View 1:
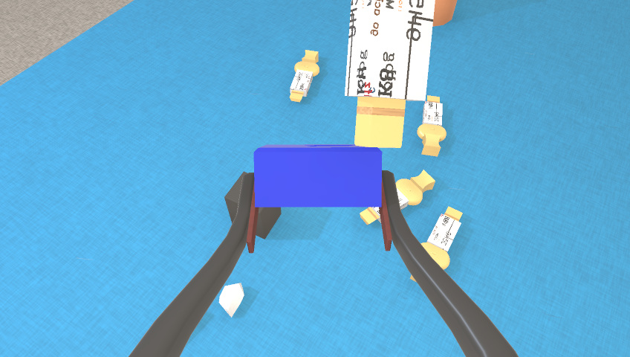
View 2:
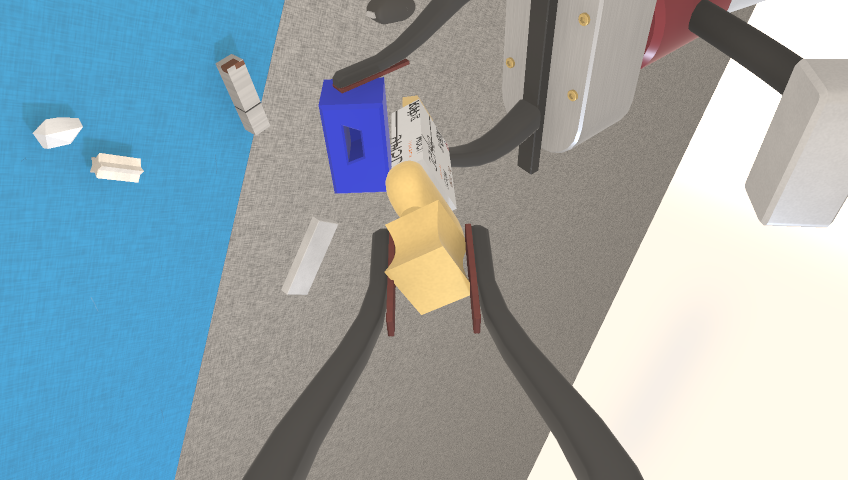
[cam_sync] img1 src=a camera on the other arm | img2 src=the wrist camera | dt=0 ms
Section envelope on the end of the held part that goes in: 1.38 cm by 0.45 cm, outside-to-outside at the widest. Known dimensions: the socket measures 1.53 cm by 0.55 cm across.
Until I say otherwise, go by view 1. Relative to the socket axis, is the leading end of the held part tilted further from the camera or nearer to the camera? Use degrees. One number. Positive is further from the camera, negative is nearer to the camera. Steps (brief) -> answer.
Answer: Leading end at (380, 146)
30 mm back along its center line: (390, 29)
If it were straight, that would be at (382, 29)
The difference has a component of 0.6 px nearer to the camera
At about 0.88 px/mm, that's 0.6 / 0.88 = 0.7 mm
Its back end leans asin(0.7 / 30) = 1° that way, so its leading end points further from the camera
Answer: +1

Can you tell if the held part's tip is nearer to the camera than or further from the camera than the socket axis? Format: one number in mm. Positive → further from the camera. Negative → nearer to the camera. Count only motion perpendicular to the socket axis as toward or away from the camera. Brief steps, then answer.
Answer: View 1: leading end at (380, 146), socket at (329, 145)
View 2: leading end at (419, 110), socket at (353, 145)
Let g be the gap along the axis, d the offset away from view 1's camera, and s the offset to the right in view 1
s ≈ 15.0 mm
In view 1 it looks -0.4 mm out along the axis: 1.0 g + 0.05 d = -0.4
In view 2 it looks 19.6 mm across the axis (right is positive): -0.99 d - 0.14 s = 19.6
Solving: g = 0.7 mm, d = -21.9 mm
Answer: -21.9

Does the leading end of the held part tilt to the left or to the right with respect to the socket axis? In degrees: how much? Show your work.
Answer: Leading end at (380, 146)
30 mm back along its center line: (390, 29)
If it were straight, that would be at (382, 29)
The difference has a component of 8.2 px to the right
At about 3.95 px/mm, that's 8.2 / 3.95 = 2.1 mm
Its back end leans asin(2.1 / 30) = 4° that way, so its leading end points to the left
Answer: 4 degrees left

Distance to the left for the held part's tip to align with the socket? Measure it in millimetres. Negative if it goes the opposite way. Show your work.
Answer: Leading end at (380, 146), socket at (329, 145)
Gap along the axis ≈ 0.8 mm
Pushed straight in, it lands at (380, 149)
Its miss has a component of 51.4 px to the right
Scale that way ≈ 3.43 px/mm
Offset = 51.4 / 3.43 = 15.0 mm
Answer: +15.0

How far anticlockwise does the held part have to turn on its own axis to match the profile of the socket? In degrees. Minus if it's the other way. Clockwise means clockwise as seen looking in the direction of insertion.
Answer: -27

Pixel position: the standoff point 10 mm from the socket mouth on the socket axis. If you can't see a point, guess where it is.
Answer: (329, 113)

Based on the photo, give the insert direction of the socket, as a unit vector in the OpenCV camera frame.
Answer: [0.01, 0.99, 0.13]

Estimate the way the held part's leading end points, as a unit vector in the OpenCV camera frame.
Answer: [-0.06, 0.99, 0.15]

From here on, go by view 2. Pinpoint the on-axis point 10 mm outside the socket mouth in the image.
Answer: (351, 163)

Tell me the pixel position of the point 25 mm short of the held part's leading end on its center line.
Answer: (422, 151)

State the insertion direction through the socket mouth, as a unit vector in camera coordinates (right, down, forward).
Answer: [-0.02, -0.71, 0.71]

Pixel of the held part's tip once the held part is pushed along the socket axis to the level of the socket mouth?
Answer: (419, 108)

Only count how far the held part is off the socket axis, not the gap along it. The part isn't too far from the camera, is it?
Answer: No, it isn't.

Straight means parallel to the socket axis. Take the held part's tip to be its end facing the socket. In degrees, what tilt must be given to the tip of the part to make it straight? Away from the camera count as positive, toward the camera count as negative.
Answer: -4°

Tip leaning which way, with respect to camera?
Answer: Away from the camera.

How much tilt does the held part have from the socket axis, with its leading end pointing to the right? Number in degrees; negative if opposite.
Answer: -1
